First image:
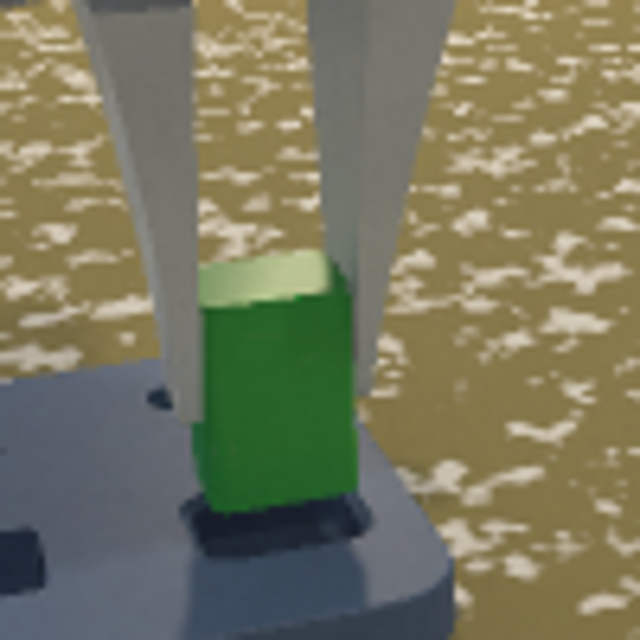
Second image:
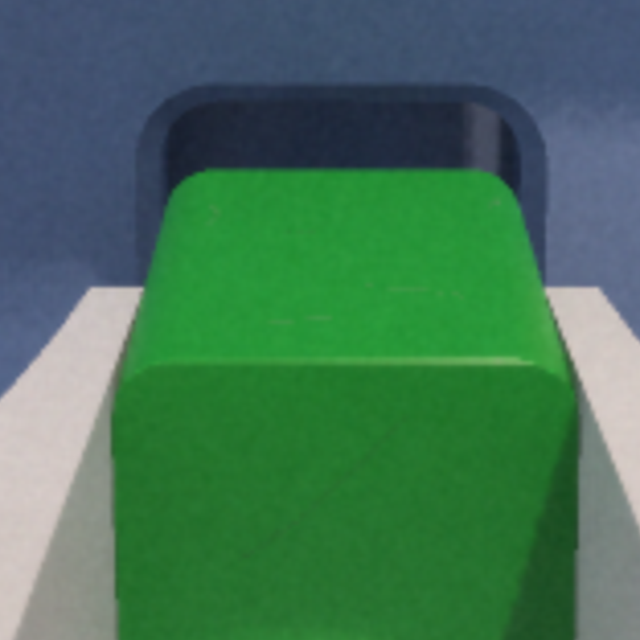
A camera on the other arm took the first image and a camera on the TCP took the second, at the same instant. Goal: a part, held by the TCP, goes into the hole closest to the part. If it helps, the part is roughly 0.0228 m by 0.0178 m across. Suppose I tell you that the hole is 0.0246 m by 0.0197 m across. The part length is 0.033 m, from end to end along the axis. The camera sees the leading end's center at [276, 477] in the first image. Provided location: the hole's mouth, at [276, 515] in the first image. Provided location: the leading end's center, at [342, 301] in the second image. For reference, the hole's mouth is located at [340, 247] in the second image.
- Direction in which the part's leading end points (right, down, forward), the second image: [0.03, -0.20, 0.98]
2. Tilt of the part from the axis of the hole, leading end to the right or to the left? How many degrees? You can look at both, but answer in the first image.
0°
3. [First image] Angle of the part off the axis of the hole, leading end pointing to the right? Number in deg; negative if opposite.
0
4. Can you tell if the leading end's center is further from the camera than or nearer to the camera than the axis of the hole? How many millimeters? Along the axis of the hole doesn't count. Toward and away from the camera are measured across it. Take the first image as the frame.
1.3 mm nearer
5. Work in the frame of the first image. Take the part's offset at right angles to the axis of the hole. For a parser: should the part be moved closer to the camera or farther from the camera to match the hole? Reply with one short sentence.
It should be moved farther from the camera.
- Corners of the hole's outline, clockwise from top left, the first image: [185, 500], [336, 475], [370, 530], [210, 559]
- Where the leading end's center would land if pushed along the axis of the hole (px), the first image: [278, 519]
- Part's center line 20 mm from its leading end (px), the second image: [344, 426]
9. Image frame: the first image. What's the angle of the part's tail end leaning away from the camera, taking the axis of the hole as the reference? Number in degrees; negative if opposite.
0
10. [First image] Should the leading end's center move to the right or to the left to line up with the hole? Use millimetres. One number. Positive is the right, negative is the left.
-0.4
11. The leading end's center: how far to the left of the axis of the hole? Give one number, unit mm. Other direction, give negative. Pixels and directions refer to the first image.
-0.4
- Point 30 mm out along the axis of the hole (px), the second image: [341, 426]
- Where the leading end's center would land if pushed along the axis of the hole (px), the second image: [342, 265]
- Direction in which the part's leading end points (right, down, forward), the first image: [0.04, 0.94, 0.35]
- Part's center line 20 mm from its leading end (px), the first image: [268, 357]
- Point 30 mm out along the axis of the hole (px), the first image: [264, 335]
